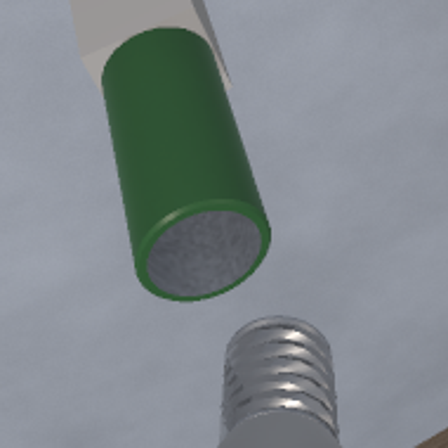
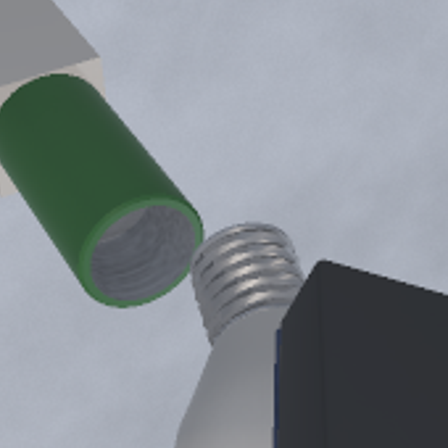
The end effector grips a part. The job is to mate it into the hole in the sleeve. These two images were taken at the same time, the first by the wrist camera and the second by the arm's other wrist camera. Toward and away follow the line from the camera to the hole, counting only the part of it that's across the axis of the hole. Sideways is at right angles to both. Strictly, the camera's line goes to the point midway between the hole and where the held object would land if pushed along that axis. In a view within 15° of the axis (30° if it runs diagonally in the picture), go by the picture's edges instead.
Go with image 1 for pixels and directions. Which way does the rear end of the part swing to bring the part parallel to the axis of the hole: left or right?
right
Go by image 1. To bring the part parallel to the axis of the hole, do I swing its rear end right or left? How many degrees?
13° right
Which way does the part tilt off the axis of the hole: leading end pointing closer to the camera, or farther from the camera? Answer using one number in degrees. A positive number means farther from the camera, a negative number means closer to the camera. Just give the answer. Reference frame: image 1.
12
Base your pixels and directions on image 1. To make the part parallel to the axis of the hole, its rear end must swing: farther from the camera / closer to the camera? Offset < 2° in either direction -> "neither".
farther
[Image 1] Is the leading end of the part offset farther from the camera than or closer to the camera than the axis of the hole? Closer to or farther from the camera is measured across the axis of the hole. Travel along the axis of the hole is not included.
farther
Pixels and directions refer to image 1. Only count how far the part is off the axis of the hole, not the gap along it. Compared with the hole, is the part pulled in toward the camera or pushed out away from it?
Pushed out
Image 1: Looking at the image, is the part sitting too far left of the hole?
No
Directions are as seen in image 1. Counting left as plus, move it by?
4.7 mm
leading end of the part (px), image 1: (278,356)
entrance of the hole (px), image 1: (204,254)
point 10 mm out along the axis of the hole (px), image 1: (225,335)
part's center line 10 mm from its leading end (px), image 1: (279,442)
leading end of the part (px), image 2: (240,255)
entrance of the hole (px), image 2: (143,254)
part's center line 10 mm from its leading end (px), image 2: (262,327)
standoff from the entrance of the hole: 9.7 mm
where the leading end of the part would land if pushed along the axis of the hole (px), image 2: (200,208)
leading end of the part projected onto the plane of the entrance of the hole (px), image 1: (255,278)
